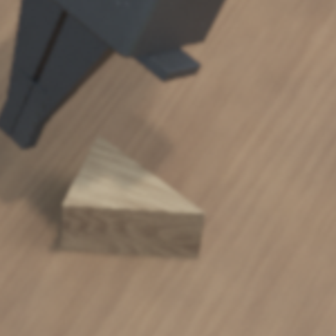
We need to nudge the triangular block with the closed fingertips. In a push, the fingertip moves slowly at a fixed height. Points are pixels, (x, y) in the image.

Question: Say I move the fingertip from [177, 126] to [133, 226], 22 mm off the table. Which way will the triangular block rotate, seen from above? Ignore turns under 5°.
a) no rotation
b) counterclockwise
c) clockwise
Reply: c
